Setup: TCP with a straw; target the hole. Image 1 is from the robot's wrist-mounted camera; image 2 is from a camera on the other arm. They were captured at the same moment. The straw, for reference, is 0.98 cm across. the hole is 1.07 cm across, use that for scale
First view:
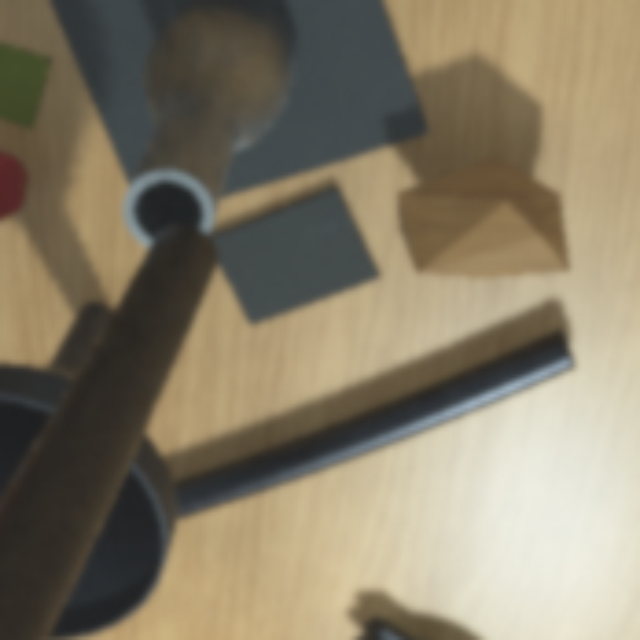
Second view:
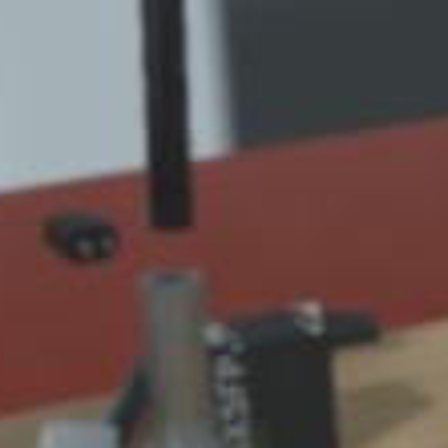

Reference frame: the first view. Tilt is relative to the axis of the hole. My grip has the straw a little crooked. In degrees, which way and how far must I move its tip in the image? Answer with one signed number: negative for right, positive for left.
3°
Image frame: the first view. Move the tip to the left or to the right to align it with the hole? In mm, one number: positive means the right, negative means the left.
-4.2
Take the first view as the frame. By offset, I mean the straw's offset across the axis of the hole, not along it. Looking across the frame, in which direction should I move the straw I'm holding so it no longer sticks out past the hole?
To the left.
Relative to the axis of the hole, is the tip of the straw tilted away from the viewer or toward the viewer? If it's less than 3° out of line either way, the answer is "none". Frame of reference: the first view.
Away
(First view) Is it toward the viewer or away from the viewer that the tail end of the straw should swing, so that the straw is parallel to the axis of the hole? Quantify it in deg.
4° away
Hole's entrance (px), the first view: [168, 212]
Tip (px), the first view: [183, 256]
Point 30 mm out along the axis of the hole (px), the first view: [129, 314]
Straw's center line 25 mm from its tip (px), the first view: [144, 335]
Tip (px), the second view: [171, 228]
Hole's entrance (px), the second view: [170, 278]
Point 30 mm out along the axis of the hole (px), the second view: [157, 144]
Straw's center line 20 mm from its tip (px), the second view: [167, 135]
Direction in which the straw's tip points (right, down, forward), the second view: [0.05, 1.00, 0.09]
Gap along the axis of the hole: 12.2 mm
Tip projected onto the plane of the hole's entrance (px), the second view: [176, 282]
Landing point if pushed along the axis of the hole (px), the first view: [196, 217]
